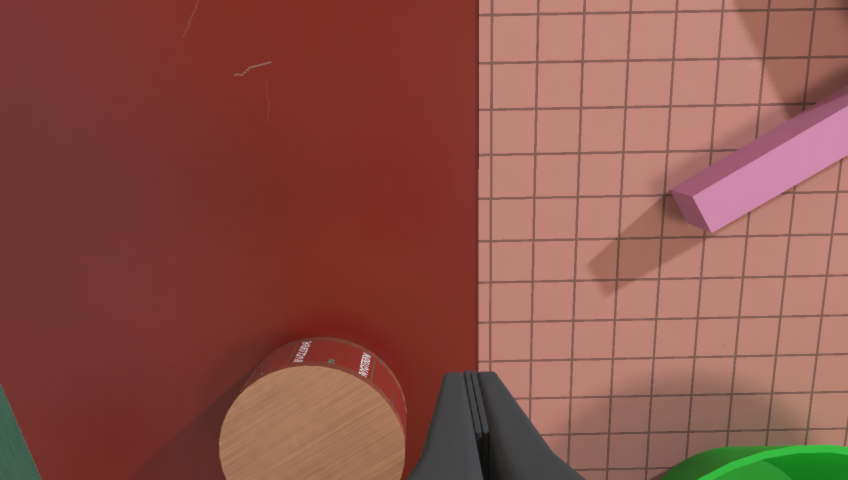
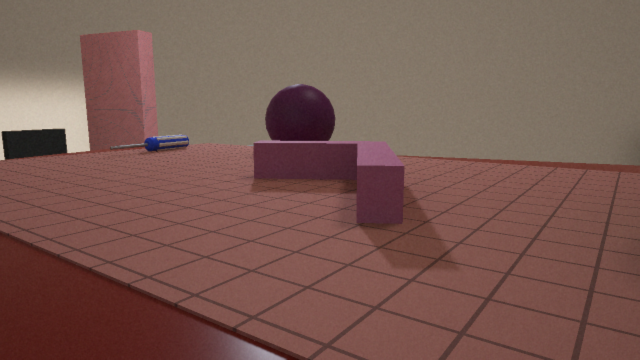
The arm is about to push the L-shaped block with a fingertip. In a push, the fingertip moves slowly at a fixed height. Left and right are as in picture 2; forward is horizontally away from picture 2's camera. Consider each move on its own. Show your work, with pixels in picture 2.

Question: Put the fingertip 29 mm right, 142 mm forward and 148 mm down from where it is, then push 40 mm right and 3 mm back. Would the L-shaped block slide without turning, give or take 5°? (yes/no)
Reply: Center of mass: (347, 166)
Path: (321, 175) to (402, 176)
Looking along the push, its line passes 46 mm right of the center of mass.
Pushing on the right turns it counterclockwise.
Answer: no

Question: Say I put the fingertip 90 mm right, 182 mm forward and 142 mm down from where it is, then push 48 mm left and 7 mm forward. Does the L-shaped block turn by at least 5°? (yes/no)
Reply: Center of mass: (347, 166)
Path: (425, 156) to (343, 155)
Looking along the push, its line passes 1 mm right of the center of mass.
That leaves almost no lever to turn it.
Answer: no

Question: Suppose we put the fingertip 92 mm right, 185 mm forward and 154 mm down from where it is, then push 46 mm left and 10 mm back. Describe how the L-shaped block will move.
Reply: Center of mass: (347, 166)
Path: (426, 175) to (350, 178)
Looking along the push, its line passes 13 mm left of the center of mass.
Pushing on the left turns it clockwise.
Answer: It slides, and turns clockwise by about 20° (seen from above).

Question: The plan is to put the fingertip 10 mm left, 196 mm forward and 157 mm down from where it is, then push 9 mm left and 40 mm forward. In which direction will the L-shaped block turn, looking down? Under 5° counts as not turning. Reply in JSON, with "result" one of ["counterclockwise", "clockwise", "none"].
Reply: Center of mass: (347, 166)
Path: (260, 177) to (255, 168)
Looking along the push, its line passes 51 mm left of the center of mass.
Pushing on the left turns it clockwise.
Answer: {"result": "clockwise"}

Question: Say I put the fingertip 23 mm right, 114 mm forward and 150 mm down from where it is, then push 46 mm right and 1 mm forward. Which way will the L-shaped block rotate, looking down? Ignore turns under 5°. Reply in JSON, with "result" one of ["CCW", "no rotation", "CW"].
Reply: Center of mass: (347, 166)
Path: (309, 190) to (413, 190)
Looking along the push, its line passes 73 mm right of the center of mass.
Pushing on the right turns it counterclockwise.
Answer: {"result": "CCW"}
